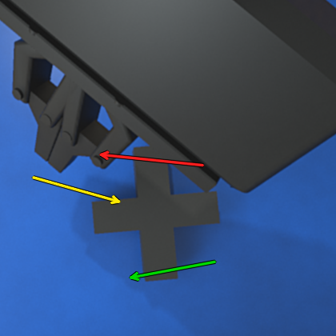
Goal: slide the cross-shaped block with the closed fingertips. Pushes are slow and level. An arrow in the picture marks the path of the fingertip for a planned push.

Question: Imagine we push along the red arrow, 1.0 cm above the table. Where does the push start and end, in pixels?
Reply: From [202, 165] to [101, 154]

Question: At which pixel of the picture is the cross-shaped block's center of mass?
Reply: [153, 212]

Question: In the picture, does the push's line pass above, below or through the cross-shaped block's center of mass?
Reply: Above it

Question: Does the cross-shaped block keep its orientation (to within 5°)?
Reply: No
